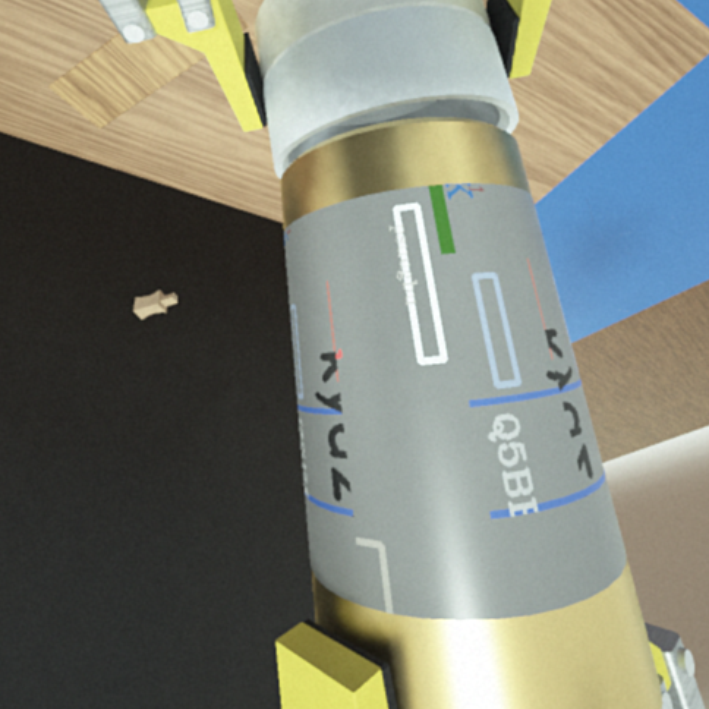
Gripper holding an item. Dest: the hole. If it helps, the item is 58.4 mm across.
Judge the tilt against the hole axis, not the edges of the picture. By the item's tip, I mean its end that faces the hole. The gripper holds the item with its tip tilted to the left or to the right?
The tip is tilted to the right.

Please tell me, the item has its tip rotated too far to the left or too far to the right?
Too far to the right.

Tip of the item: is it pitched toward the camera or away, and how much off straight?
Away, 3°

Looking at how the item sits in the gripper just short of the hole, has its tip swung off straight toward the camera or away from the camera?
Its tip has swung 3° away from the camera.

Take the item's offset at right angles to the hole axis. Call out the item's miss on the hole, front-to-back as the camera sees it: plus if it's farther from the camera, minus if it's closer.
-14.1 mm
